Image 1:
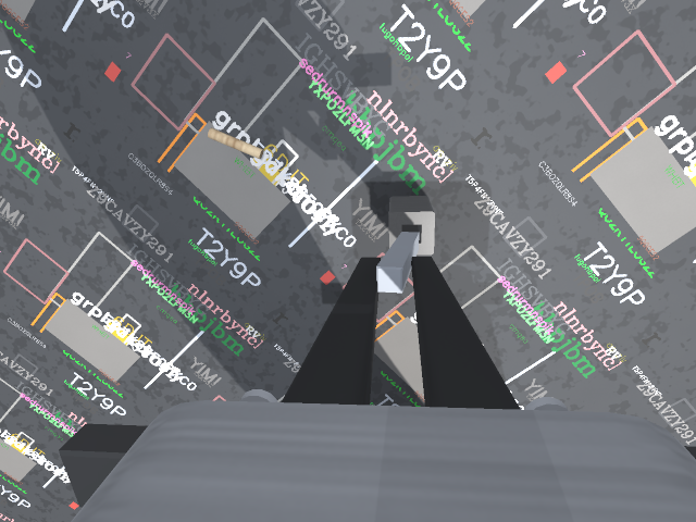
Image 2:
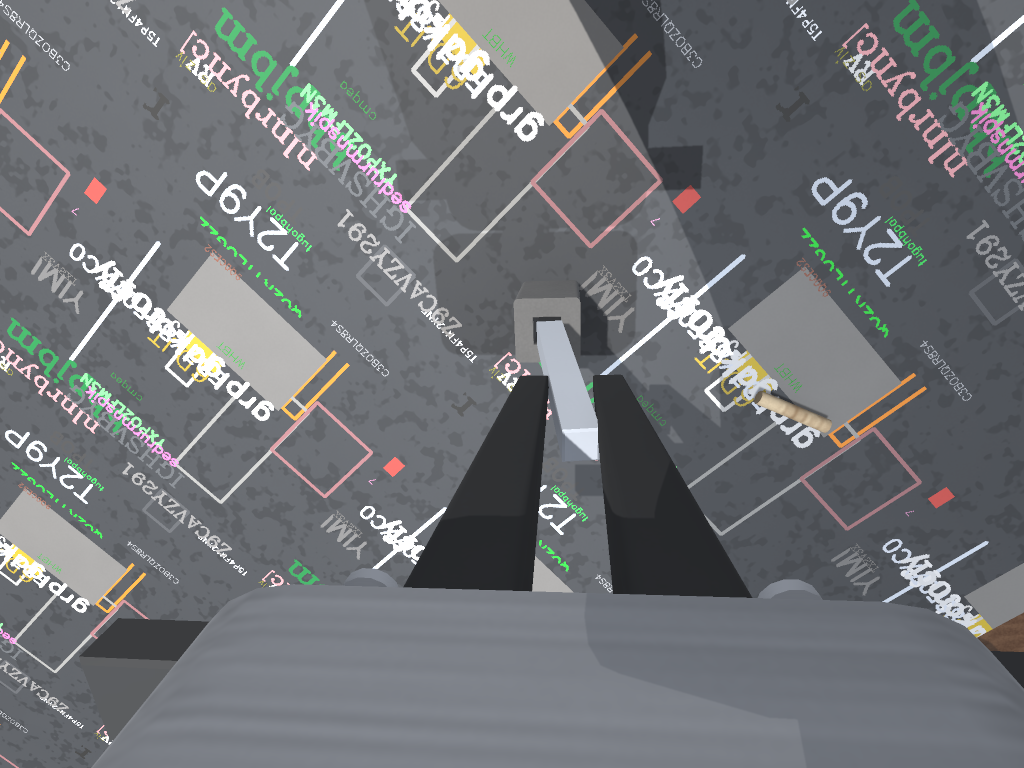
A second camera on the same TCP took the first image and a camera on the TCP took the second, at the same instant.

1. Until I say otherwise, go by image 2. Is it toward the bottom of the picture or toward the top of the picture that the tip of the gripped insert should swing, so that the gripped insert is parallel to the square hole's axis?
down
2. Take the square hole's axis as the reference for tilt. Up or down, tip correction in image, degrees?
Down 7°
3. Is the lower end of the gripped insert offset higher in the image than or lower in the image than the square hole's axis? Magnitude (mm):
1.0 mm higher
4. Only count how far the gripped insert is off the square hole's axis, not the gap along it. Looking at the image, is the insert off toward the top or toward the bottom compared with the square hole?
It's off toward the top of the image.
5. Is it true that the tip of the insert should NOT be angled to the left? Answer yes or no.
yes
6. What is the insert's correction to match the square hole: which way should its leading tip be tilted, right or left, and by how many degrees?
Right, 8 degrees
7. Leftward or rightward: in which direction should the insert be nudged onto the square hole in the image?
Leftward
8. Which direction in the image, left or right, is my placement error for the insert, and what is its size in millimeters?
Right, 0.8 mm
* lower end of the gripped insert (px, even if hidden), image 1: [410, 240]
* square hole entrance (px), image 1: [411, 234]
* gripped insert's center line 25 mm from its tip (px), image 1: [404, 252]
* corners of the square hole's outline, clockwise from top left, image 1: [402, 225], [421, 224], [421, 242], [402, 243]
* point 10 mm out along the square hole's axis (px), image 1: [412, 240]
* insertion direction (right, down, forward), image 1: [0.09, -0.36, 0.93]
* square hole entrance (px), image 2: [547, 330]
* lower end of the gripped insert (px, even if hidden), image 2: [549, 332]
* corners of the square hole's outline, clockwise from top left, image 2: [533, 317], [561, 316], [561, 344], [533, 344]
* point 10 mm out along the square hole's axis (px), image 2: [546, 338]
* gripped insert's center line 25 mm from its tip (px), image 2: [558, 366]
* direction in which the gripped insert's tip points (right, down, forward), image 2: [-0.04, -0.44, 0.90]
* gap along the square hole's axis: 6.1 mm
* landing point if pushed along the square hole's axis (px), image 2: [549, 327]
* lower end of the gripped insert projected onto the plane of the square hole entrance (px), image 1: [409, 236]
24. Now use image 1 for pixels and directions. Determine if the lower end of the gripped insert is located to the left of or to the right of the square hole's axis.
left
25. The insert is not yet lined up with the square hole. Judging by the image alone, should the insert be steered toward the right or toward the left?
Toward the right
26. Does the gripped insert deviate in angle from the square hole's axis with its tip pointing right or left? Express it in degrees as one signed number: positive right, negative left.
6
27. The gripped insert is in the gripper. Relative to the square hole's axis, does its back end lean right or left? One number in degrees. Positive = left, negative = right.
6
